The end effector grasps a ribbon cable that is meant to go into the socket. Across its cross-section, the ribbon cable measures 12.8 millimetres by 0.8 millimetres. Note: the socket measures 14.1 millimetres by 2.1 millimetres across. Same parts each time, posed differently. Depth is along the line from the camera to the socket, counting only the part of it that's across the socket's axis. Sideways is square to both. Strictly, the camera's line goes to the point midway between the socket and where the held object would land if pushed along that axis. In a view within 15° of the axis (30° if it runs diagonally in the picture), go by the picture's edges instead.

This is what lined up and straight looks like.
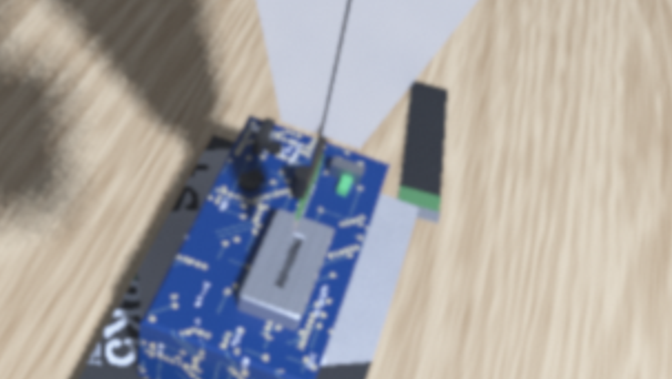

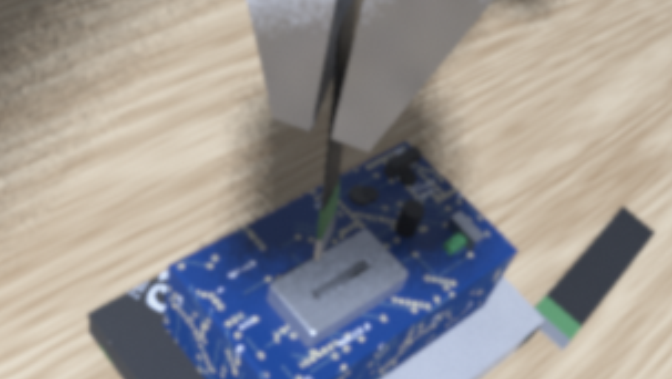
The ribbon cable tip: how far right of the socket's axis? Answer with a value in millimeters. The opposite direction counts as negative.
-5
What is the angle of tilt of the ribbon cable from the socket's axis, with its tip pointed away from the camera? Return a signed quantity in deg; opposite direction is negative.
-19
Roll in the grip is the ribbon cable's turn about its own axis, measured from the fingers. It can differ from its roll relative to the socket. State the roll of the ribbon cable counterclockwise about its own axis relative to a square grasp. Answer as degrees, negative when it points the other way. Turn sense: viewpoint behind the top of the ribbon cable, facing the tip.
-2
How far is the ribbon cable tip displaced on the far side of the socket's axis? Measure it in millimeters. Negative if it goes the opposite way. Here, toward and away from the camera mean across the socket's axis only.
1
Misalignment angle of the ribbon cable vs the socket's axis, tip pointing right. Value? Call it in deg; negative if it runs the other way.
11
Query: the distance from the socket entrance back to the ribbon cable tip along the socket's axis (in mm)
7 mm

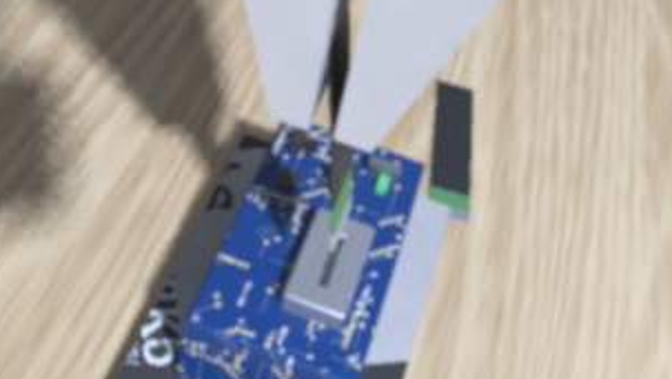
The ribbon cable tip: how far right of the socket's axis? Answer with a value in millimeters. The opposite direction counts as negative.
0
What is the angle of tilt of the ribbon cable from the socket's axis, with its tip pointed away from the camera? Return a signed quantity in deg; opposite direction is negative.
-5
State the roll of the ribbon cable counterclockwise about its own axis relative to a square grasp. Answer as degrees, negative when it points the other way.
-1
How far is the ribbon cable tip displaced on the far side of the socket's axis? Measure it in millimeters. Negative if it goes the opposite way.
-5
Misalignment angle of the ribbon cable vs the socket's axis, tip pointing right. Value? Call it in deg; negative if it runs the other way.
14
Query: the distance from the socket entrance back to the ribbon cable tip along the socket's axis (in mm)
16 mm

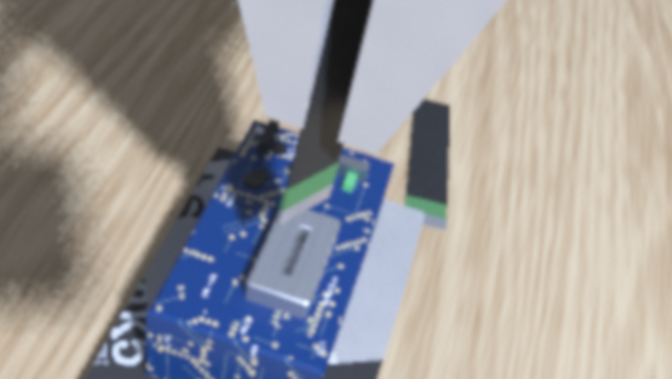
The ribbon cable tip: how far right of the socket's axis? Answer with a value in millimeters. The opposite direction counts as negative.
0
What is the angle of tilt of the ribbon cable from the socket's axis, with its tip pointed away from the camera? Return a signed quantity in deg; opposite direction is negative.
4
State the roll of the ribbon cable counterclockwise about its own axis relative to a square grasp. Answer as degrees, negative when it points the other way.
-32
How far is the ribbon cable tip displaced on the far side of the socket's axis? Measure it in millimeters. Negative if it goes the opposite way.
-2
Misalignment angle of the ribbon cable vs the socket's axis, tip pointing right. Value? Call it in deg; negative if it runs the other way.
-2
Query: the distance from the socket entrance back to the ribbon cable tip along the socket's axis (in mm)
14 mm

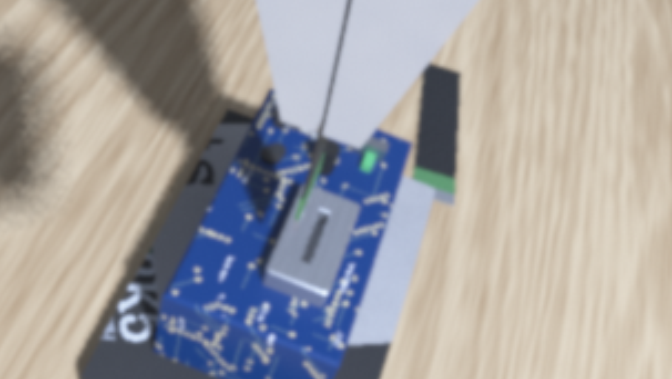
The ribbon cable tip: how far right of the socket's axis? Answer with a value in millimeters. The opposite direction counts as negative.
-4
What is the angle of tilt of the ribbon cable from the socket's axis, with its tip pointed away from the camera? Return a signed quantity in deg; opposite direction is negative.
0
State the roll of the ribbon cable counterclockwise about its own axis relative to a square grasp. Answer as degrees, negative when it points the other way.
-1
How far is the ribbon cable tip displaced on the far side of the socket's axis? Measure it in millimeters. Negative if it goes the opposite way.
-2
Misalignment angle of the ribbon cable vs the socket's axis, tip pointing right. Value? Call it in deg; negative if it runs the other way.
2
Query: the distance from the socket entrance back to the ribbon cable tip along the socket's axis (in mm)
9 mm

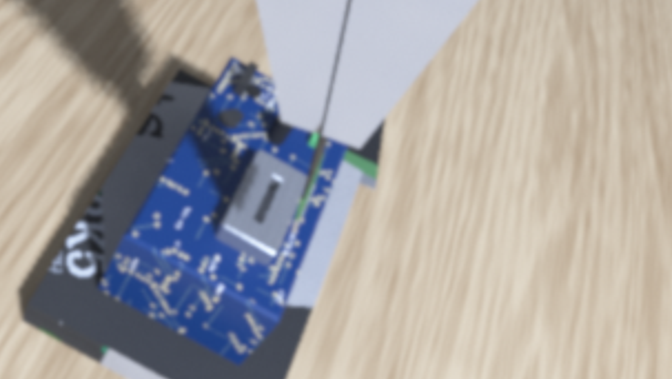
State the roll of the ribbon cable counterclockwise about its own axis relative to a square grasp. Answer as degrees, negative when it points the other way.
0
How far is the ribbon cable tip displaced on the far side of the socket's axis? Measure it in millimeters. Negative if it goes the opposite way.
-13
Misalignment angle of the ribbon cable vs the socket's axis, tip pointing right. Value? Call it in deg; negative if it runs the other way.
14
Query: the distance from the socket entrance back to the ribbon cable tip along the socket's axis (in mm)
18 mm
